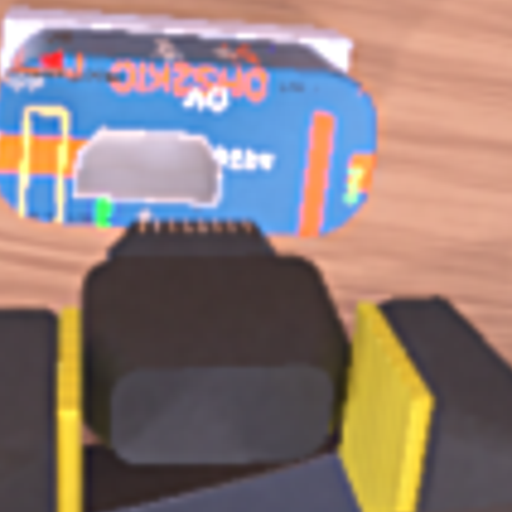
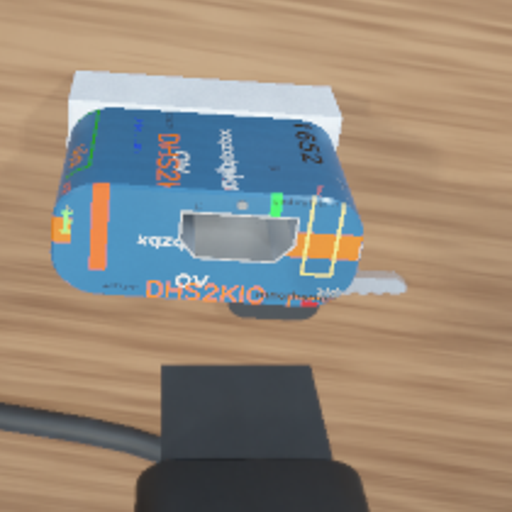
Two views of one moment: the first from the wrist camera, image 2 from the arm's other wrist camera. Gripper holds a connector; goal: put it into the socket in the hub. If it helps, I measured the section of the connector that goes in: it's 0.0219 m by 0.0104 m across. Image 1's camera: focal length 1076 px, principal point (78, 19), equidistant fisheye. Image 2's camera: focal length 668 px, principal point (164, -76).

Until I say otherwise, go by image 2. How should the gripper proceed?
Swing the connector's tail end 4° further from the camera, pivoting on its tip. Roll it 4° clockwise, as seen from its tail end. Shift the connector 3.3 mm to the right and 2.5 mm further from the camera. Then slide it straight in.
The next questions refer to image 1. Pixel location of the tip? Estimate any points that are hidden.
(191, 255)
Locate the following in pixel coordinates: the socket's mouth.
(149, 167)
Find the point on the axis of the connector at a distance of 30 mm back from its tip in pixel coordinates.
(215, 379)
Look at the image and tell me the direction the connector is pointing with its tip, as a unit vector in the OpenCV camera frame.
[0.01, -0.23, 0.97]
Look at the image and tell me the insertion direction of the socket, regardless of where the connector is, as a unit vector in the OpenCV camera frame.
[0.00, -0.17, 0.99]
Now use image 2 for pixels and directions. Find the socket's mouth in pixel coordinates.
(237, 237)
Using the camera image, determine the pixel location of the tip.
(234, 390)
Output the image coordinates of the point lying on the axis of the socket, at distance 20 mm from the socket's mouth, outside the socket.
(249, 330)
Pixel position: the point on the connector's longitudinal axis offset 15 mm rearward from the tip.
(247, 501)
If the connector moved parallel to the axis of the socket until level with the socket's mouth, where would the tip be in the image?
(219, 229)
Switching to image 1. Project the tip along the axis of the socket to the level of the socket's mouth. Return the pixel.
(171, 179)
